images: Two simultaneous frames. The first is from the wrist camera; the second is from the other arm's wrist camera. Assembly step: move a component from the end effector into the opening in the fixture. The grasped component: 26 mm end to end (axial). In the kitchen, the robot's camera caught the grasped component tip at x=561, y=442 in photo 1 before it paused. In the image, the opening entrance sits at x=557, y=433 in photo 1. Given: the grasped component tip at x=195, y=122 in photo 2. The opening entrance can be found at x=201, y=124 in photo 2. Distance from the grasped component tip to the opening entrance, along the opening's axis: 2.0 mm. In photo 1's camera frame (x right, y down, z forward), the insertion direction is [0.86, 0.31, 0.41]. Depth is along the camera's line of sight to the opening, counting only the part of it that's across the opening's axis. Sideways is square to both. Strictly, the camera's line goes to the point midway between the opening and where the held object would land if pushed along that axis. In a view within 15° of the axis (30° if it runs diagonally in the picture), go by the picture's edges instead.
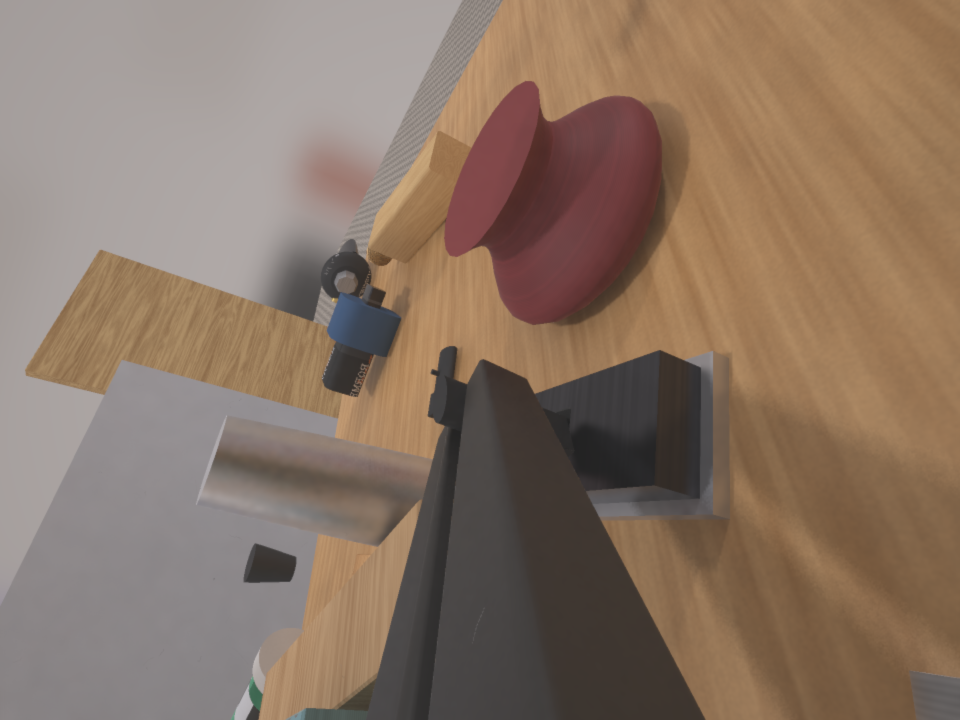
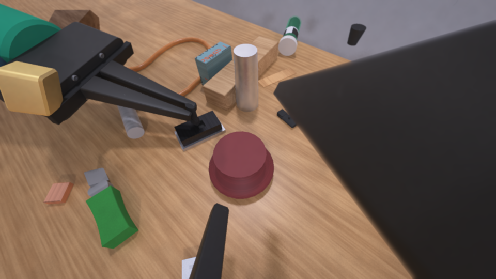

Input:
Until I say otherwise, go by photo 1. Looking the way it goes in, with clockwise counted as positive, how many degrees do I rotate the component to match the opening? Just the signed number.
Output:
+29

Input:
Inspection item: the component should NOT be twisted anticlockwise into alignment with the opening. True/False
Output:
True

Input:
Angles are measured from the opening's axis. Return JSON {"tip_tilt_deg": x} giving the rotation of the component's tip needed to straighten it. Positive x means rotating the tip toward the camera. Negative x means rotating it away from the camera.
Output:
{"tip_tilt_deg": -2}

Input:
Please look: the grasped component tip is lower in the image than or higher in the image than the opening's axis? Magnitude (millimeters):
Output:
Lower, 1.3 mm

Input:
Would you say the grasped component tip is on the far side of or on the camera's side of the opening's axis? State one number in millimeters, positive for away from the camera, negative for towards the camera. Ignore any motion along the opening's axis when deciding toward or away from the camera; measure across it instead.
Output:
-5.1

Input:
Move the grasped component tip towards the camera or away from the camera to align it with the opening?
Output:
Away

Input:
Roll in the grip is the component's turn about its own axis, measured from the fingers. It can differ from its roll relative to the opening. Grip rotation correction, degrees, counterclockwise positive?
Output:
+16°

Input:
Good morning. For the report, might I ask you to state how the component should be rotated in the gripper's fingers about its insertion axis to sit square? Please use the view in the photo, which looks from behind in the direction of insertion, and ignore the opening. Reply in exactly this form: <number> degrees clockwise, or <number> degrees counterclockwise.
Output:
16 degrees counterclockwise
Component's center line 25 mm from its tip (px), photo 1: x=443, y=399
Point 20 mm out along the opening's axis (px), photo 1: x=469, y=406
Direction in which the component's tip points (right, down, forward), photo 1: [0.86, 0.35, 0.38]
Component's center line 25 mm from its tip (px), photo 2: x=189, y=106
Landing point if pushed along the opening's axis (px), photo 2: x=196, y=124
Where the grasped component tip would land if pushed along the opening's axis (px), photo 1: x=570, y=445

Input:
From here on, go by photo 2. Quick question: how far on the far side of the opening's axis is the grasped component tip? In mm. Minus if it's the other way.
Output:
2.3

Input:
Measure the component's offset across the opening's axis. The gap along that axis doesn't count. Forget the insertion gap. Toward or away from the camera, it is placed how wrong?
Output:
Too far away from the camera
